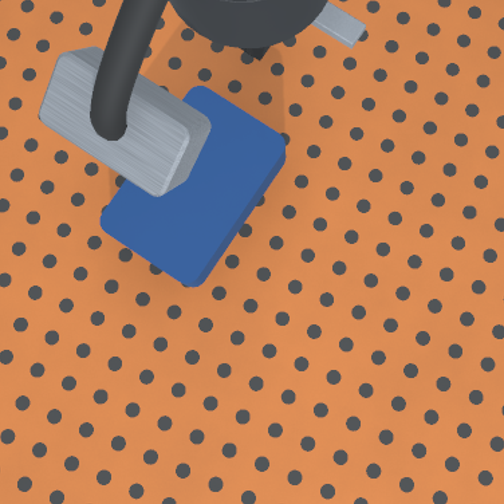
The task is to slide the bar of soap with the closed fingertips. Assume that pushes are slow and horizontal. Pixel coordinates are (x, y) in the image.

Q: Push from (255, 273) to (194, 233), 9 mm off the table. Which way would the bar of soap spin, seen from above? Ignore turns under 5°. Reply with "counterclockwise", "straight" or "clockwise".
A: clockwise
